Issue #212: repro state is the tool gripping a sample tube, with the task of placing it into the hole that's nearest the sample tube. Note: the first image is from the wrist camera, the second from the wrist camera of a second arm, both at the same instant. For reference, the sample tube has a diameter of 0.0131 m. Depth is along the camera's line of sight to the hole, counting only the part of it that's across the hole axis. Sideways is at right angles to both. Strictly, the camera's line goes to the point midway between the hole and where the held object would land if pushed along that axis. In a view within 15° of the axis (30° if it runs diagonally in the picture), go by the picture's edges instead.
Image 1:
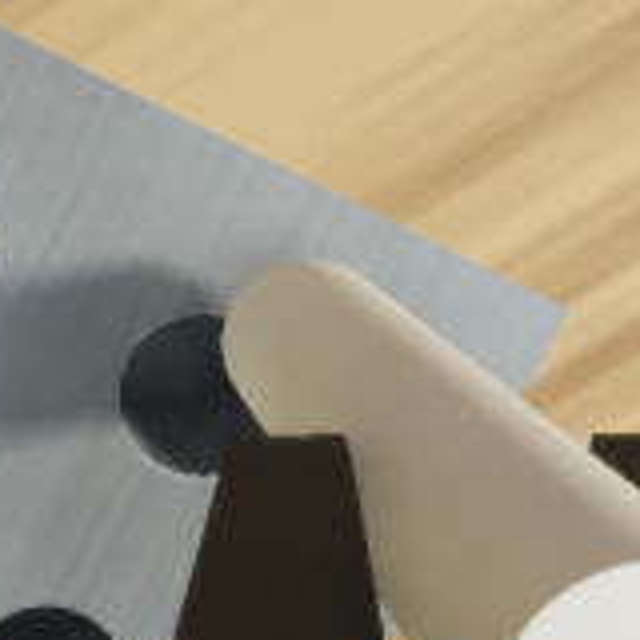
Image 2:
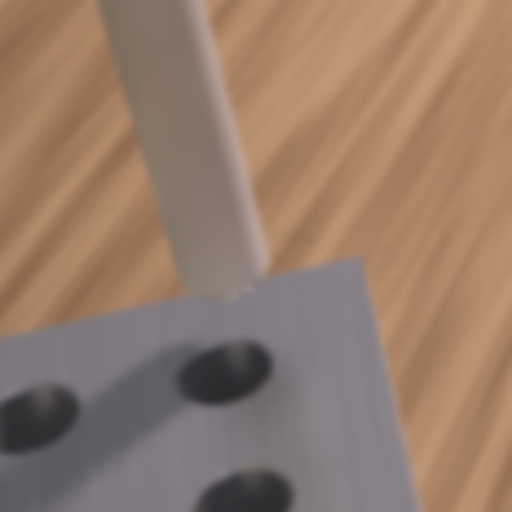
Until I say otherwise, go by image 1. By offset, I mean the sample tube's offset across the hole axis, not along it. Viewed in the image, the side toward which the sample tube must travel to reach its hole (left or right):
Left
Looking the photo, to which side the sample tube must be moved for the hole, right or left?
Left
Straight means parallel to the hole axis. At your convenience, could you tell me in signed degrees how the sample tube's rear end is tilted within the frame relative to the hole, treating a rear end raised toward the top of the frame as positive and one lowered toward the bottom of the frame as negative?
-2°
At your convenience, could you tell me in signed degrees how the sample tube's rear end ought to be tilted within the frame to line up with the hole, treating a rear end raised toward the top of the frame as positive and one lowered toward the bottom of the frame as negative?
+2°
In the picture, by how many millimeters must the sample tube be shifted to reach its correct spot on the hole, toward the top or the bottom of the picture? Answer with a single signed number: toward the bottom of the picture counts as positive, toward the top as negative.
+6.1 mm
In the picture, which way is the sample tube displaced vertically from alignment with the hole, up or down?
Up
